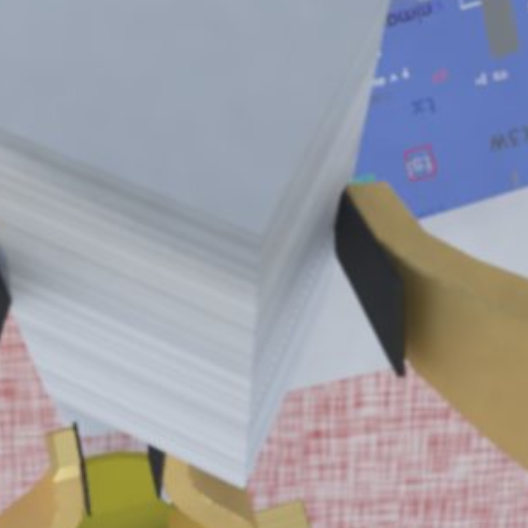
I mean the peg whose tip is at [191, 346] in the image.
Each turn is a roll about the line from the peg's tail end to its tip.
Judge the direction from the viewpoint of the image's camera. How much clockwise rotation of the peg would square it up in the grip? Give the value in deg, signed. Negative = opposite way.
-30
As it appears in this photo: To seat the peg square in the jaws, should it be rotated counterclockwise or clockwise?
Counterclockwise
